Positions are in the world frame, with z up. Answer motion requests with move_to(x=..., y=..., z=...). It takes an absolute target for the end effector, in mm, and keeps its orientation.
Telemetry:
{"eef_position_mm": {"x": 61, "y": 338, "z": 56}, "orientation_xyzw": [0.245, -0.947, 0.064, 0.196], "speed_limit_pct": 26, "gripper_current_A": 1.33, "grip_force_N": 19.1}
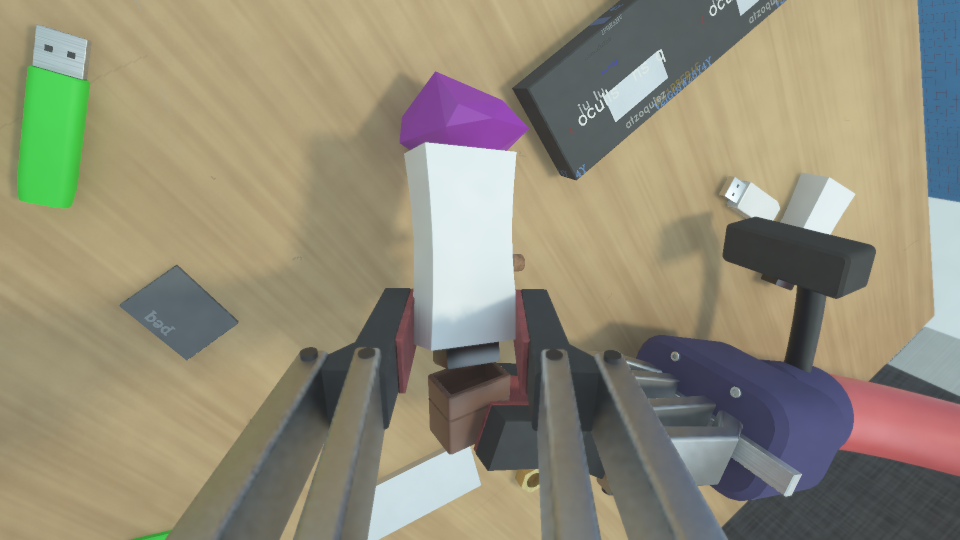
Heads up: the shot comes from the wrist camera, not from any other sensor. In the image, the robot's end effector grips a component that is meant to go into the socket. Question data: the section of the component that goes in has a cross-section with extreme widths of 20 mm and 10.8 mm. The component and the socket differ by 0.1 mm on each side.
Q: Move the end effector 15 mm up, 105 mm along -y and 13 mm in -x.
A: move_to(x=48, y=233, z=71)
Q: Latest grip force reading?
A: 19.1 N
